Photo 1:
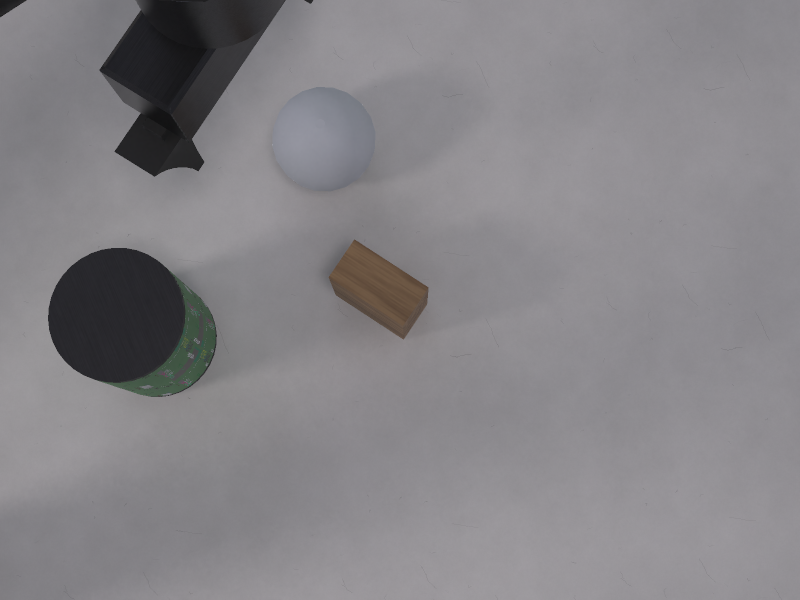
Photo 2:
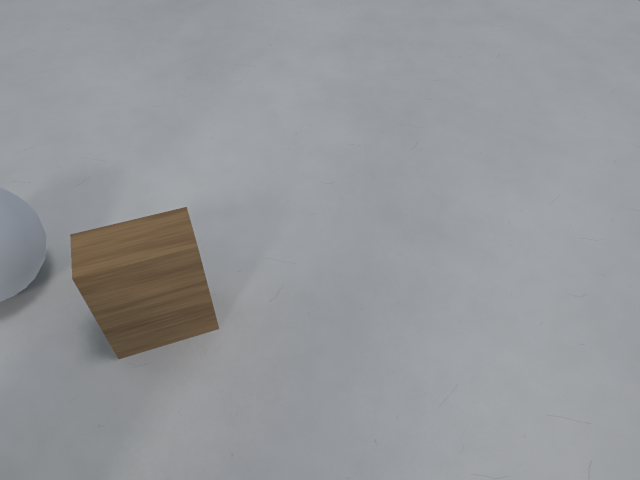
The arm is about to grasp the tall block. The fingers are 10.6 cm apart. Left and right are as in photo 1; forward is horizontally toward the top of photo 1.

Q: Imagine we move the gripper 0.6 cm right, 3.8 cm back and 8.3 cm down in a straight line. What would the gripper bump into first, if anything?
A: The ball
